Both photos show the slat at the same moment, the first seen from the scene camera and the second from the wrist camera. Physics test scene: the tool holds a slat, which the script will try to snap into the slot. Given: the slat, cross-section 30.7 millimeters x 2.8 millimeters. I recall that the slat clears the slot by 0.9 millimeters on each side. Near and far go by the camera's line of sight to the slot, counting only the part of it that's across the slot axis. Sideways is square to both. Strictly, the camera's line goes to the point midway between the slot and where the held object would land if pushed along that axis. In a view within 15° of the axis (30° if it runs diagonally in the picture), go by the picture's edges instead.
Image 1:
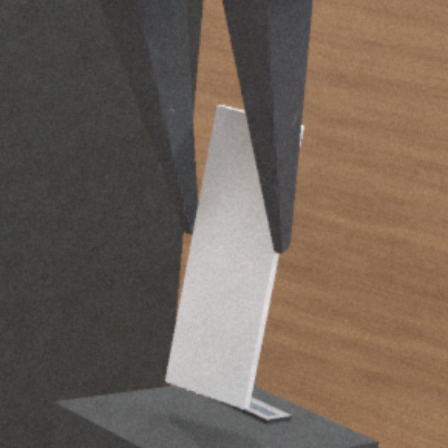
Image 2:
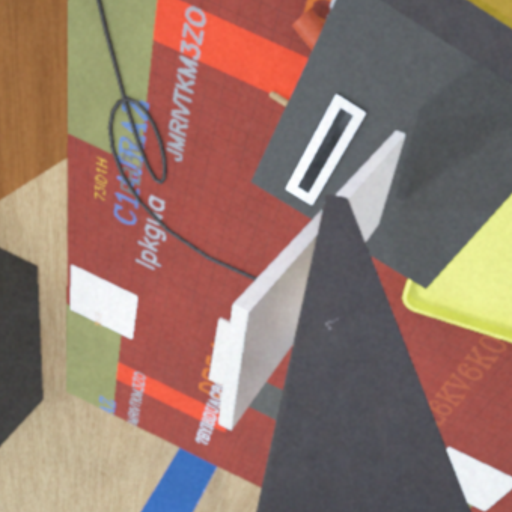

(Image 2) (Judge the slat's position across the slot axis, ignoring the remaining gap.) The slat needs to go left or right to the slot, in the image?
Left

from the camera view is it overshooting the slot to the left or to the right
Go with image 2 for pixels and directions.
to the right

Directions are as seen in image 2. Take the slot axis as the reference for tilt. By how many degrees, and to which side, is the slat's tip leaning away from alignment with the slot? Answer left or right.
7 degrees, right

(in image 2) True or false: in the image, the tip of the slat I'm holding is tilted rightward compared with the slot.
True

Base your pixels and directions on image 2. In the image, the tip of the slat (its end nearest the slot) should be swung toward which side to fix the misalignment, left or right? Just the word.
left

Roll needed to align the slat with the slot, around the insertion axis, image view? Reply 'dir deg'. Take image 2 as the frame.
cw 16
